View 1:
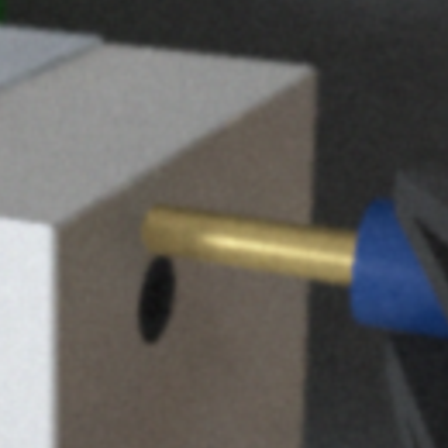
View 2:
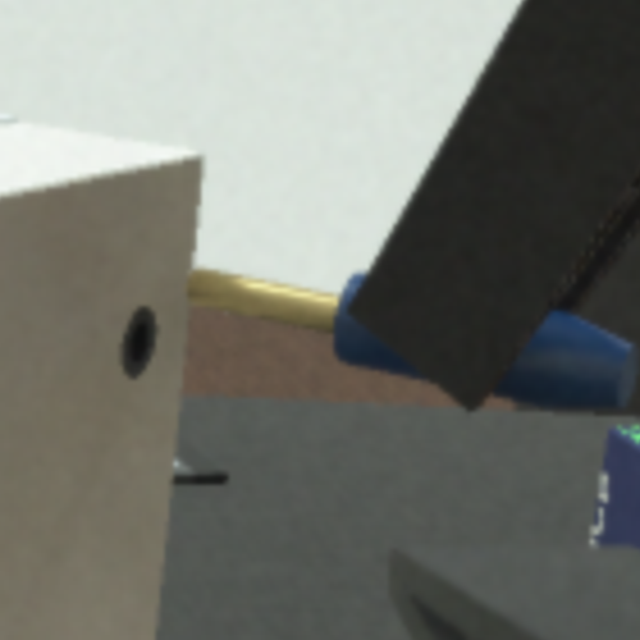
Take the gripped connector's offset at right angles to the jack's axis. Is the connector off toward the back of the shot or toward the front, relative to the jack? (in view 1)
Toward the front
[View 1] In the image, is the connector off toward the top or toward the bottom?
Top
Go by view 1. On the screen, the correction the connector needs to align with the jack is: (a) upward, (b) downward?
(b) downward
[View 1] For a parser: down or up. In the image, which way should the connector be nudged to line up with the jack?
down
